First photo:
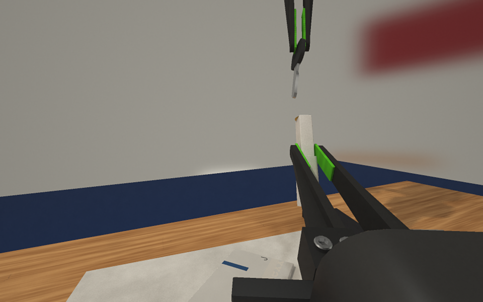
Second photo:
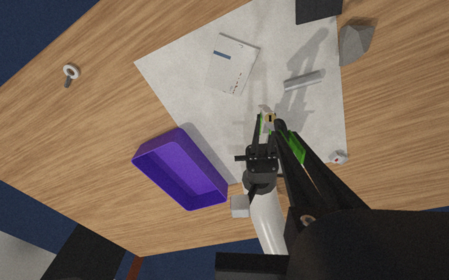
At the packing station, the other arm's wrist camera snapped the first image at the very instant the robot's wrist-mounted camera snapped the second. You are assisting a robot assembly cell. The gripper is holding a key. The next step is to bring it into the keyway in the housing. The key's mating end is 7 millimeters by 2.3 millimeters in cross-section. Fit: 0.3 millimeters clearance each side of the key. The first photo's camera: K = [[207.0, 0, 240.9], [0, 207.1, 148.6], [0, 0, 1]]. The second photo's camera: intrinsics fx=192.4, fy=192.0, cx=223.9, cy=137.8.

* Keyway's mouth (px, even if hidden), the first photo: [303, 118]
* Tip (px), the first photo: [294, 97]
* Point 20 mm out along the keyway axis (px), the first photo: [301, 96]
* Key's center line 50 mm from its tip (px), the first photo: [298, 48]
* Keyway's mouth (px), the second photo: [270, 118]
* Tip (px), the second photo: [266, 124]
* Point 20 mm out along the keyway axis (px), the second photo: [273, 121]
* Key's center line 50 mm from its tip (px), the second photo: [284, 134]
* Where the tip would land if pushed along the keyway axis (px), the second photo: [264, 121]
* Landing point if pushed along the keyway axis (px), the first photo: [295, 117]

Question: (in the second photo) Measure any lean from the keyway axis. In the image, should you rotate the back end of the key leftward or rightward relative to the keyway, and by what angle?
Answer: Leftward, 7°

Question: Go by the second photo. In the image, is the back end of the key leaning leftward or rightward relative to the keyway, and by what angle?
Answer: Rightward, 7°

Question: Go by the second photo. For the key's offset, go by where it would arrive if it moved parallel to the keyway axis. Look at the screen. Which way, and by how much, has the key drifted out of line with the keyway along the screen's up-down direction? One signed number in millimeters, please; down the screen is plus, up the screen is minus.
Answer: +3 mm

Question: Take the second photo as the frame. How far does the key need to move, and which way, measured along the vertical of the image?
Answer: 3 mm toward the top

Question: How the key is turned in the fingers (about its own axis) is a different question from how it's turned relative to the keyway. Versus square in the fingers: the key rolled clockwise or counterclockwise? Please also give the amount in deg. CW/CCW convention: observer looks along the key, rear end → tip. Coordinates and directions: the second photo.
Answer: Hard to tell from this view: somewhere between 11° clockwise and 27° counterclockwise. A closer look or another angle would help.

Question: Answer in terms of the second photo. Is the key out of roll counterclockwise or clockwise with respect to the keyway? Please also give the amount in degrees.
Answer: Can't tell exactly from this view: somewhere between 15° clockwise and 23° counterclockwise. I'd look again from closer, or from another side.
